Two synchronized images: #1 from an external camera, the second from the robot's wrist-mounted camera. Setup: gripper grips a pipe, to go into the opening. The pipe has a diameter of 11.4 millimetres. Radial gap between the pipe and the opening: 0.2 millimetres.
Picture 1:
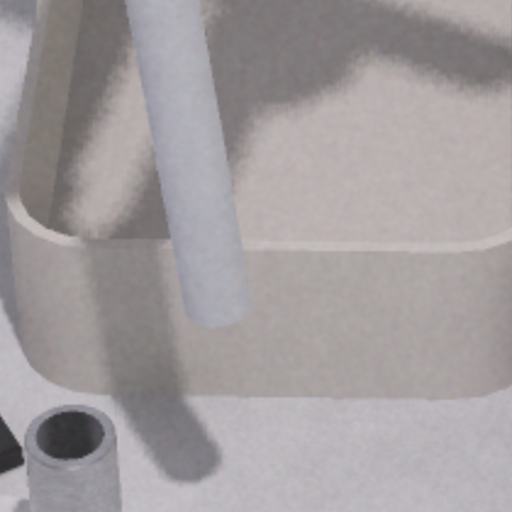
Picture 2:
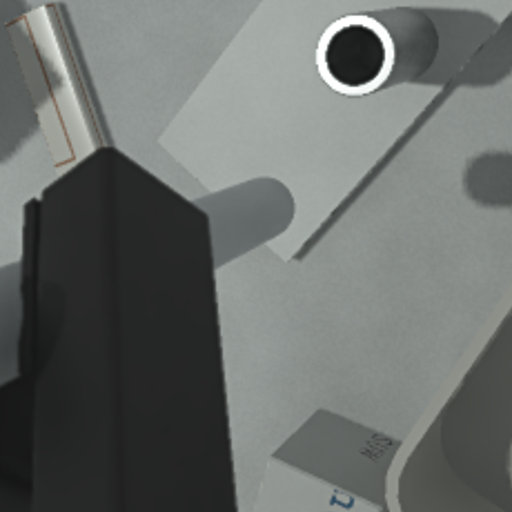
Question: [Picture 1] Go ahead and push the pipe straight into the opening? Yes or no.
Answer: No. Tilt the pipe's tail end 5.7 deg right and 4.3 deg closer to the camera, pivoting on its tip. Shift the pipe 26.5 mm left and 1.4 mm closer to the camera. Then push it straight in.
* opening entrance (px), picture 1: [70, 435]
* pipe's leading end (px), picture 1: [218, 305]
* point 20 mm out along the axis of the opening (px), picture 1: [62, 350]
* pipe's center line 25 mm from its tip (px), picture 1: [196, 187]
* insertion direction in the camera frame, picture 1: [0.00, 0.80, 0.61]
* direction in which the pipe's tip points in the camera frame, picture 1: [0.11, 0.83, 0.55]
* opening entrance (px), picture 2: [354, 55]
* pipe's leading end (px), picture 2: [264, 207]
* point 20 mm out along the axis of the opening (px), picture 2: [319, 64]
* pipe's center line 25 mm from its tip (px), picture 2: [223, 225]
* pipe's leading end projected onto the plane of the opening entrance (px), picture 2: [312, 184]
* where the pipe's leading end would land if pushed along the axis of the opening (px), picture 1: [224, 416]
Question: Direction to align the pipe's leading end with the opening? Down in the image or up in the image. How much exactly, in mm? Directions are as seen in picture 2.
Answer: 20.8 mm up
